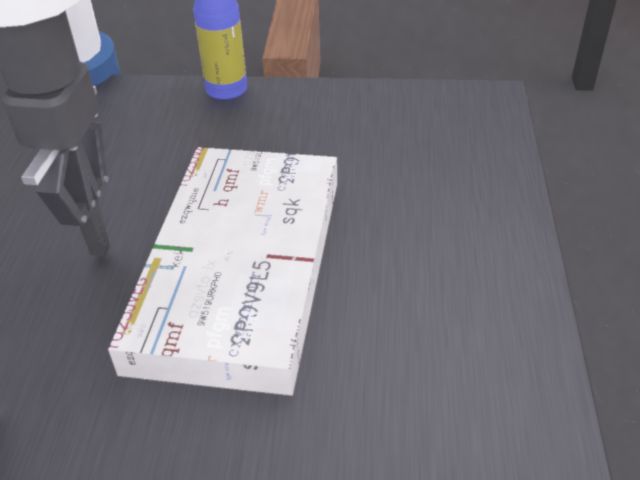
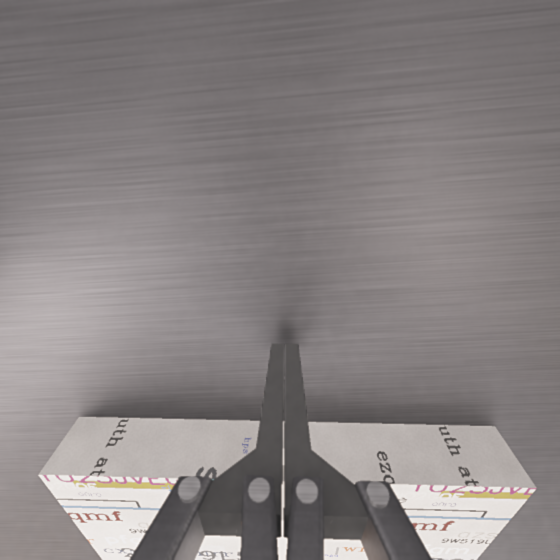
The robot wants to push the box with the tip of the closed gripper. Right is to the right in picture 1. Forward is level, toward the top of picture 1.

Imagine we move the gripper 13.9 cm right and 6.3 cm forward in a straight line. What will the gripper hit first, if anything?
The box
